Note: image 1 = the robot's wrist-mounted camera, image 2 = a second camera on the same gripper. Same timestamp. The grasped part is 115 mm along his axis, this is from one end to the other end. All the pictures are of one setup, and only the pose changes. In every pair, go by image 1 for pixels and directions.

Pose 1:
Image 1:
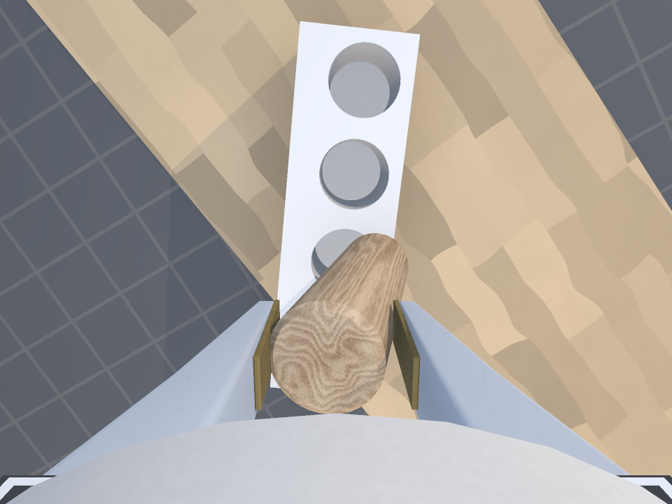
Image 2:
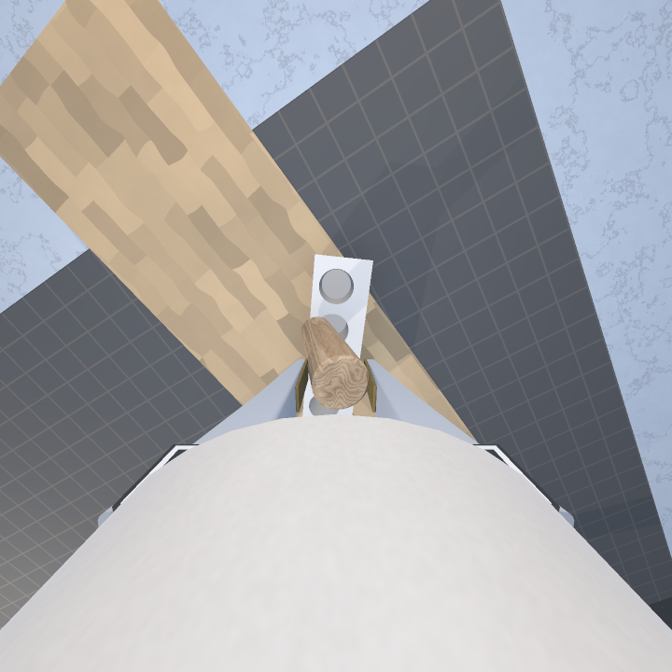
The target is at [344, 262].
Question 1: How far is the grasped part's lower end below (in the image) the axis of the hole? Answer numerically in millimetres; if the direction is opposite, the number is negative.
-0.3
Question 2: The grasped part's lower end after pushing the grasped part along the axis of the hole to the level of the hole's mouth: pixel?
[374, 261]
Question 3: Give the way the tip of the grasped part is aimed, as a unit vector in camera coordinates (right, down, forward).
[0.19, -0.19, 0.96]
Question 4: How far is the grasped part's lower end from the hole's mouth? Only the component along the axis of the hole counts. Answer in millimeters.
7.2 mm

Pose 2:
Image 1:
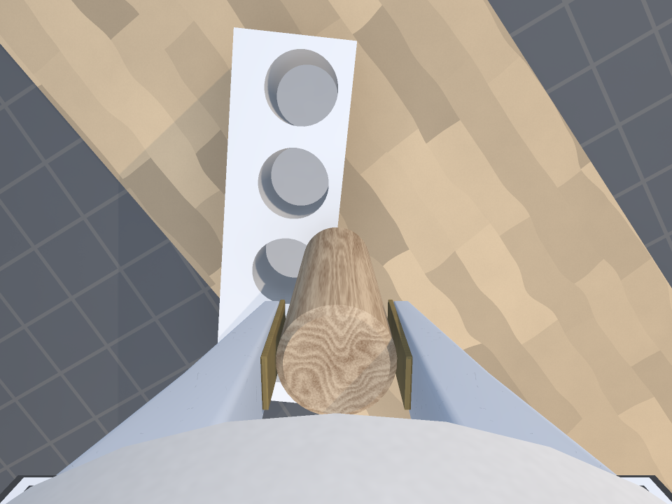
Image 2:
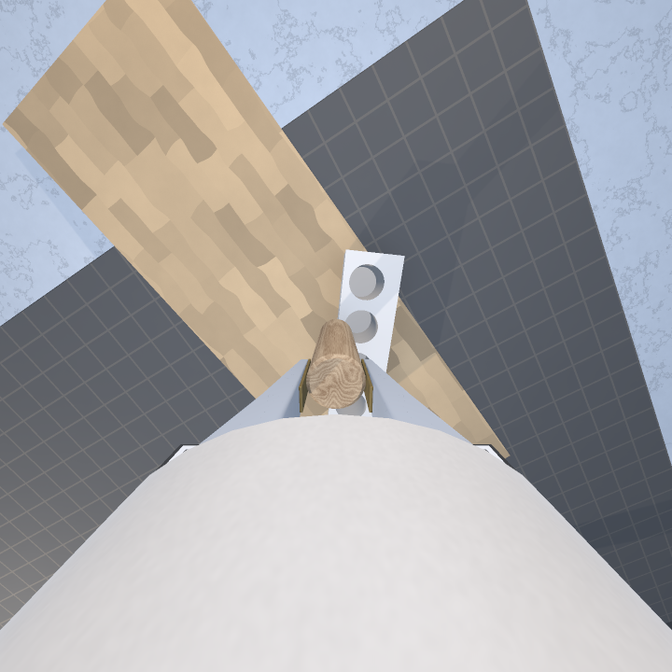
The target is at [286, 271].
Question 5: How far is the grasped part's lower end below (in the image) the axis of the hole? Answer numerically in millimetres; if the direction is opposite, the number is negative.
-7.1
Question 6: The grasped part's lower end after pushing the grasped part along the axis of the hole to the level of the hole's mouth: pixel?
[336, 257]
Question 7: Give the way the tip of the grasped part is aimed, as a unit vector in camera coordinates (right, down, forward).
[0.00, -0.23, 0.97]
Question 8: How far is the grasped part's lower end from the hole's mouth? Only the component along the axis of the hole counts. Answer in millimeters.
2.3 mm
